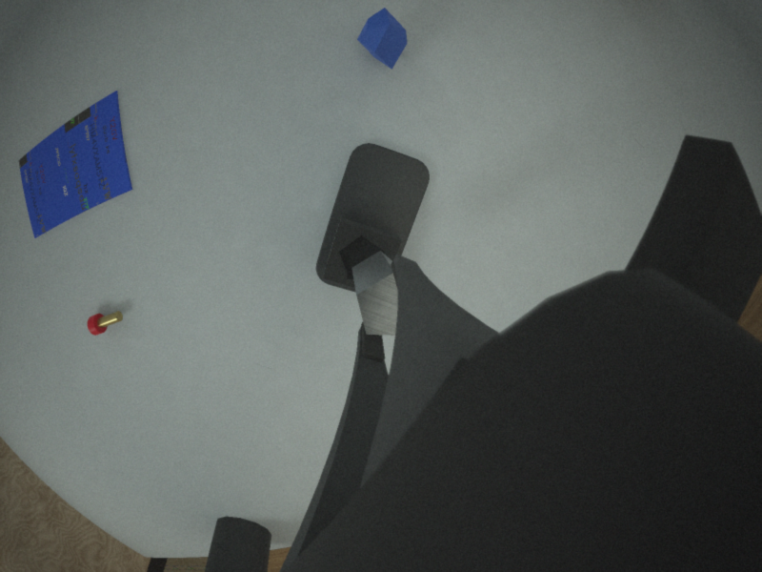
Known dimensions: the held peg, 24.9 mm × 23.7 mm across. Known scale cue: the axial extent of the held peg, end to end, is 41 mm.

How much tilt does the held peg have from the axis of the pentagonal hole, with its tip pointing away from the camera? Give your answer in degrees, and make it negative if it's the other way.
5

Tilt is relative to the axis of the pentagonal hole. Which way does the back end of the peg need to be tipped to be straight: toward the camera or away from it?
The back end needs to be tipped away from the camera.

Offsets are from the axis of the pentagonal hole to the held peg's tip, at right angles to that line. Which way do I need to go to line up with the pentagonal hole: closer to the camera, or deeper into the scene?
Closer to the camera.

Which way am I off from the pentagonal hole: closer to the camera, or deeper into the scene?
Deeper into the scene.

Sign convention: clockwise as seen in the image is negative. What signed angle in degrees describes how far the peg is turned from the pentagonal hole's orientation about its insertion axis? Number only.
-5

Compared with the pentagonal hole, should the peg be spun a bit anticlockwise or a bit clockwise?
anticlockwise
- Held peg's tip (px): (377, 277)
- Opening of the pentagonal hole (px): (361, 259)
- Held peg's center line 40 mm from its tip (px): (390, 307)
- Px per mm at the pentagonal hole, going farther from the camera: 1.8
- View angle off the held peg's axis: 16 deg
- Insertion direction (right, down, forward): [-0.08, -0.39, 0.92]
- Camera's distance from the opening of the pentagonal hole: 17.2 cm
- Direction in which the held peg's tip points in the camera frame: [-0.12, -0.30, 0.95]
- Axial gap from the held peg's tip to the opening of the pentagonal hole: 0.0216 m
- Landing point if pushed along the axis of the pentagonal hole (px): (374, 263)
